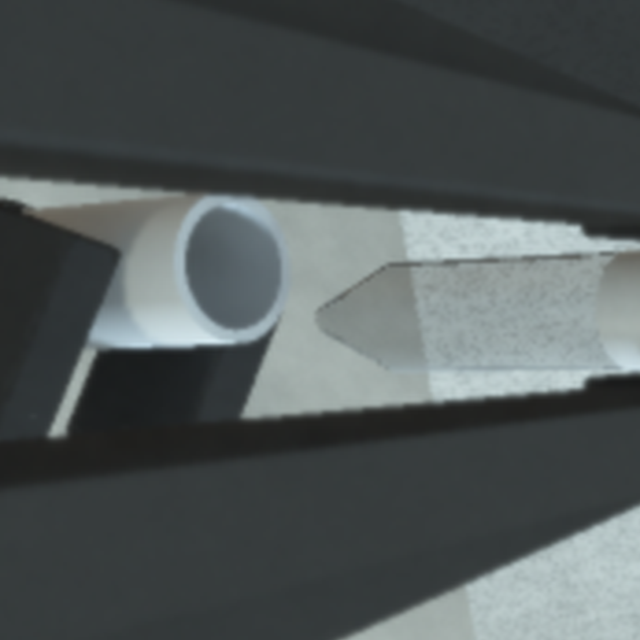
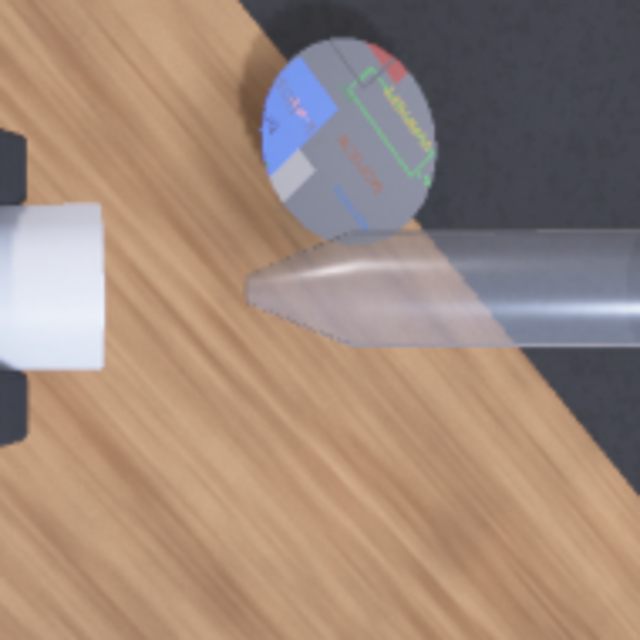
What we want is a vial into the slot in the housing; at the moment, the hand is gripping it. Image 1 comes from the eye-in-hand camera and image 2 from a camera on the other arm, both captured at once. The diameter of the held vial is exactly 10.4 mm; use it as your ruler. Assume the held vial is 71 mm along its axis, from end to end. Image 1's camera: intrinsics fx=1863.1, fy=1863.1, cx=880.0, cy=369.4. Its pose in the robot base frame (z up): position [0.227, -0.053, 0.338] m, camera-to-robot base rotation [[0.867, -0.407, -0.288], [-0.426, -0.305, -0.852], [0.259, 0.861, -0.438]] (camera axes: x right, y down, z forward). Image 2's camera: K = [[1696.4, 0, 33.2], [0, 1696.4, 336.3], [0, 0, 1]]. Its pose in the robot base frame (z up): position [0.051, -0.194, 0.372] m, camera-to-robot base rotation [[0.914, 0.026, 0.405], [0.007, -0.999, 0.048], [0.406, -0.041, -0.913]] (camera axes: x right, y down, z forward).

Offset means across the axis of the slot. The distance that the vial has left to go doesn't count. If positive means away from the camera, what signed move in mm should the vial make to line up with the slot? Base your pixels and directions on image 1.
+1.5 mm
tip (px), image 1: (324, 319)
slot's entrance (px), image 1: (234, 267)
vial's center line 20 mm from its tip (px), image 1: (489, 314)
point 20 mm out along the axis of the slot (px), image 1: (388, 256)
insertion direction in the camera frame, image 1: [-0.89, 0.03, 0.45]
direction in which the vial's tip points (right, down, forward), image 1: [-0.89, 0.01, 0.45]
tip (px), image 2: (246, 289)
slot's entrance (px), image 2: (100, 286)
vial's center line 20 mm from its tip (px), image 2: (470, 288)
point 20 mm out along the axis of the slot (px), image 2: (315, 285)
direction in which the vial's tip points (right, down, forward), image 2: [-1.00, 0.00, 0.01]
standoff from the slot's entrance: 12.9 mm
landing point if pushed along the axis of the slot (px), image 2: (102, 290)
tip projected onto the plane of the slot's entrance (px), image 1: (227, 324)
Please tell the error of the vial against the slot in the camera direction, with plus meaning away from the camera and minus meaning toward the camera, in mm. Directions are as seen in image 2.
-5.9 mm
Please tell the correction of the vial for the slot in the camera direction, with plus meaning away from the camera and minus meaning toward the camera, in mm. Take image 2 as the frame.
+5.9 mm
